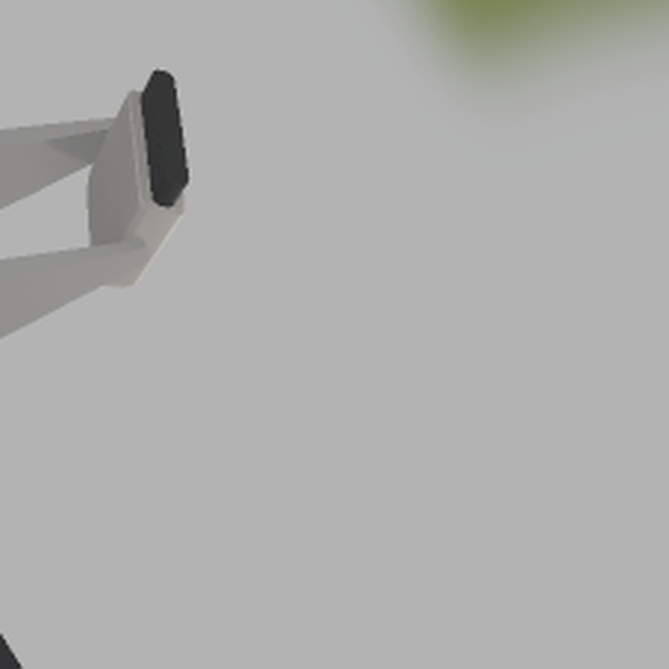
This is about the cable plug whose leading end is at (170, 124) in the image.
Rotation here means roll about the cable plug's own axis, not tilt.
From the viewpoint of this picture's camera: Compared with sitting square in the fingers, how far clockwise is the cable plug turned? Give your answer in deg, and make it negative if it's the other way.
-5
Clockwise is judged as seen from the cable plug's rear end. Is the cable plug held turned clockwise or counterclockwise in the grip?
clockwise
